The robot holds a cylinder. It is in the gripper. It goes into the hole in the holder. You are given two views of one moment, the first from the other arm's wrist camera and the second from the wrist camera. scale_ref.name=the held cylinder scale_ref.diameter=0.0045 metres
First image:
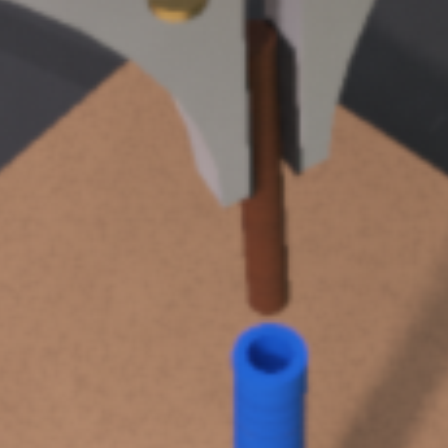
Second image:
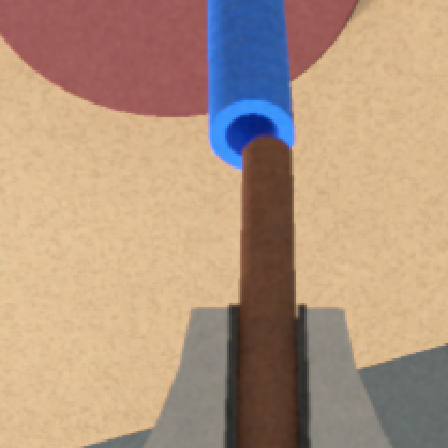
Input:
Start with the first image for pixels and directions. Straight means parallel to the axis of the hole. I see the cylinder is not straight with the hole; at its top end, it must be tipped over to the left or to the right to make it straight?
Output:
It must be tipped to the right.

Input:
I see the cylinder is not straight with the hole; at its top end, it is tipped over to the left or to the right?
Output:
It is tipped to the left.

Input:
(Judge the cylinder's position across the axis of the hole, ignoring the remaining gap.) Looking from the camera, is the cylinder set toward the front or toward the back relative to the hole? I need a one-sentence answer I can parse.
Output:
It is set toward the back.

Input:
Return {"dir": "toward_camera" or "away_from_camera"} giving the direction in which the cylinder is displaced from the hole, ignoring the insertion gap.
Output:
{"dir": "away_from_camera"}

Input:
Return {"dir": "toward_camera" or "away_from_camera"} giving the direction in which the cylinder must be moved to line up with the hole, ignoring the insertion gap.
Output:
{"dir": "toward_camera"}
